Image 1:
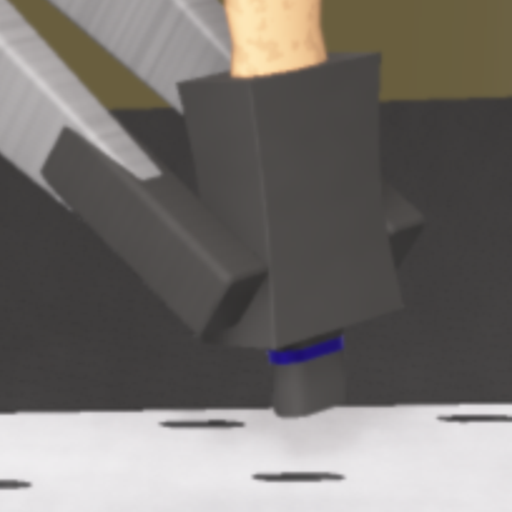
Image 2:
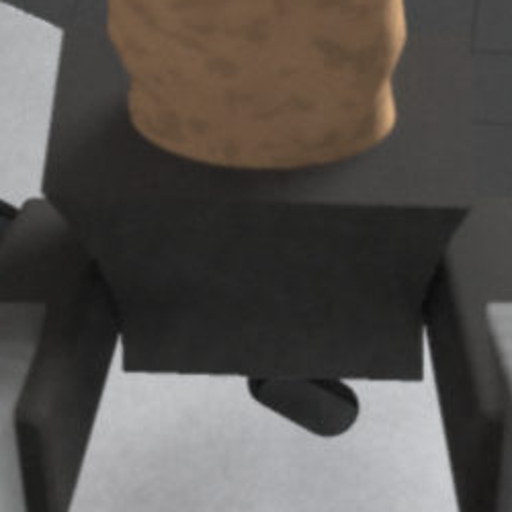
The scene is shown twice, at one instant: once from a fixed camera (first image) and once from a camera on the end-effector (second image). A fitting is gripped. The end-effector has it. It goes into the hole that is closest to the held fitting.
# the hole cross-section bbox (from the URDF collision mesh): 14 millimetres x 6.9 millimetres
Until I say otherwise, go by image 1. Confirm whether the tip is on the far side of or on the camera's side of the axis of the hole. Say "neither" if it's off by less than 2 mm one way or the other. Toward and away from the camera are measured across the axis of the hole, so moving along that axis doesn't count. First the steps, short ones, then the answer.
Image 1: tip at (311, 408), hole at (298, 477)
Image 2: tip at (278, 352), hole at (302, 393)
Let g be the gap along the axis, d the offset away from image 1's camera, and s the offset to the right in image 1
s ≈ 1.5 mm
In image 1 it looks 9.9 mm out along the axis: 0.98 g + 0.19 d = 9.9
In image 2 it looks -1.0 mm across the axis (right is positive): -0.95 d - 0.33 s = -1.0
Solving: g = 10.0 mm, d = 0.5 mm
Final answer: neither
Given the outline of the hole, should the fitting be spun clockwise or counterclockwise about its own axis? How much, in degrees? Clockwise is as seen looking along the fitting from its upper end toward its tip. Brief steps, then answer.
Across its tip, its midline runs from (295, 406) to (327, 409)
Matched to the hole, that would run from (304, 404) to (318, 411)
So it's rolled about 30° counterclockwise
Final answer: 30° clockwise
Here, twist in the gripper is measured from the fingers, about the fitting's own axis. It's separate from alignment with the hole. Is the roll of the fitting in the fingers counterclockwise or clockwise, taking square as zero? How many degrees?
2° clockwise
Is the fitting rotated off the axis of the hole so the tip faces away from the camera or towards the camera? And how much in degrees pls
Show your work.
If it were straight, the fitting would be seen about 80° from end-on
It's seen about 77° from end-on
Its upper end leans 80 - 77 = 3° towards the camera, so its tip points away from the camera
Final answer: 3° away
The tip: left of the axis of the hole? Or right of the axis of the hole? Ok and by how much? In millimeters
1.5 mm right
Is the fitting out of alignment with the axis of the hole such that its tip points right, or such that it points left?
Right
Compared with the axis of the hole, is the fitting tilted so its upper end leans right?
No
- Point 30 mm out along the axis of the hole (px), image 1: (305, 269)
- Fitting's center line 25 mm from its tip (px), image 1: (295, 236)
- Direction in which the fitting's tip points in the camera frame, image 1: [0.12, 0.98, 0.16]
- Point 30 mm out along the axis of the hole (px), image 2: (261, 275)
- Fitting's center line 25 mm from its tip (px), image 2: (271, 257)
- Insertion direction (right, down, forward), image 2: [0.12, 0.46, 0.88]
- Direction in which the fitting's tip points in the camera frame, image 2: [0.00, 0.40, 0.92]
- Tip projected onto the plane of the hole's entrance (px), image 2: (291, 386)
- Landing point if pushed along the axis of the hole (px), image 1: (309, 476)
